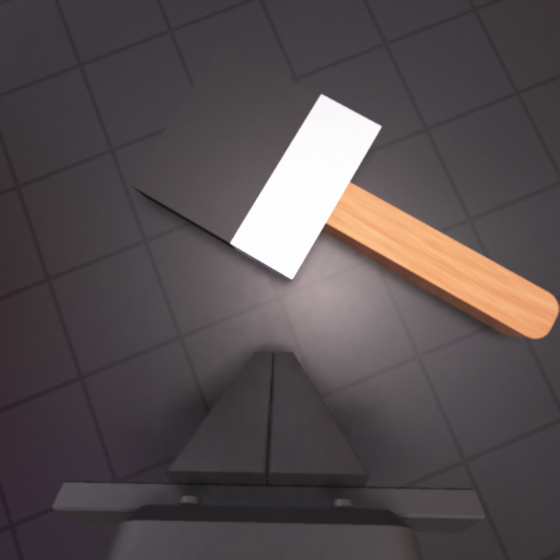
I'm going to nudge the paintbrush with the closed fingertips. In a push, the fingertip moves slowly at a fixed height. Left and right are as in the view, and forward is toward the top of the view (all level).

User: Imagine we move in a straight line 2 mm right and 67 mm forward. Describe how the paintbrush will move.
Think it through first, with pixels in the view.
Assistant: The push goes from (273, 356) to (278, 181).
In the view, it goes mostly up.
The center of mass is at (311, 194).
The push's line passes left of the center of mass.
Pushing up, left of the center of mass, turns it clockwise.
Answer: It slides, and turns clockwise by about 15° (seen from above).
